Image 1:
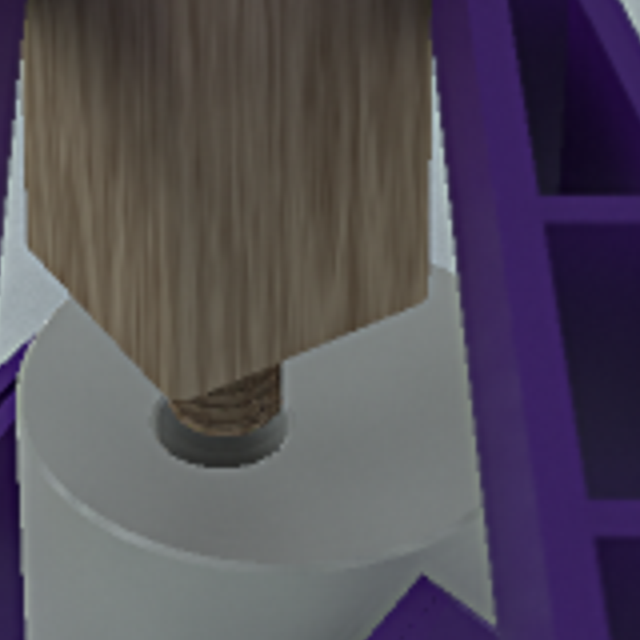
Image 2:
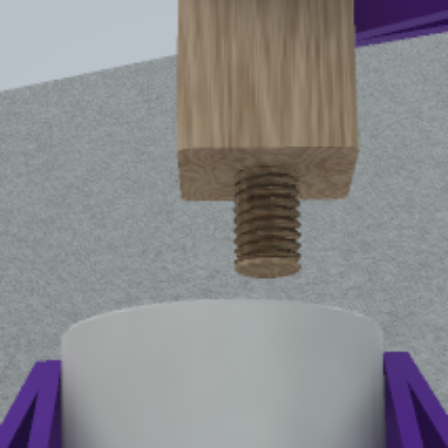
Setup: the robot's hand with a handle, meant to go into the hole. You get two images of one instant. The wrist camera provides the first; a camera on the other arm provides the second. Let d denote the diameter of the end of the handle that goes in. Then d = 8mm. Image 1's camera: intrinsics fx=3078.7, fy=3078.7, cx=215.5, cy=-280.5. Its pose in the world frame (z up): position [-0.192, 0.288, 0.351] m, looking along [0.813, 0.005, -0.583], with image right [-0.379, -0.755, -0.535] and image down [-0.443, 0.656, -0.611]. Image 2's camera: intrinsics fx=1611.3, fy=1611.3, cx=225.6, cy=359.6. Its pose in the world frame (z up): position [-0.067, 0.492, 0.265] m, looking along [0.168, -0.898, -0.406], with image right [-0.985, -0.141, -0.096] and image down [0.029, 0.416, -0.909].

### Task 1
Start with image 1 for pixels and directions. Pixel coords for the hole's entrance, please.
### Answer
[222, 420]
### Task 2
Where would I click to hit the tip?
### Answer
[225, 401]
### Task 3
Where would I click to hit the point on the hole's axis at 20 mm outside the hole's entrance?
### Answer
[221, 188]
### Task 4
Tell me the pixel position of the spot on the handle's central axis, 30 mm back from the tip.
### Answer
[223, 36]
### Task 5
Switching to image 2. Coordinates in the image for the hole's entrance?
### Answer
[231, 325]
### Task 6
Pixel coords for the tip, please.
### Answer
[267, 270]
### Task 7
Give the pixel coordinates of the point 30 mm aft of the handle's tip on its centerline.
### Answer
[263, 26]
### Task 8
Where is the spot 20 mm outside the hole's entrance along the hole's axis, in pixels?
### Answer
[227, 161]
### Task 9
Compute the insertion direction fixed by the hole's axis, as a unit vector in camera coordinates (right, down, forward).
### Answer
[0.02, 0.98, -0.20]
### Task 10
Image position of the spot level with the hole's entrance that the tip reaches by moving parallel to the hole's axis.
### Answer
[269, 319]
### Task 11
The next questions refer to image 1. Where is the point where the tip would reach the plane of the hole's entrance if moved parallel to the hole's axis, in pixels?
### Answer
[226, 467]
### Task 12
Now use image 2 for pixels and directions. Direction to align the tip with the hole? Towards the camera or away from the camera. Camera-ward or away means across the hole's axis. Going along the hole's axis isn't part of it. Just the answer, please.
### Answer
away
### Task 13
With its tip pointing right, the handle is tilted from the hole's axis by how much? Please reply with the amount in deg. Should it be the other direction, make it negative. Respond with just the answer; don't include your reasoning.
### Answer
-1
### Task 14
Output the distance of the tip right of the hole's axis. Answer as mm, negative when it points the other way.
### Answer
4.4
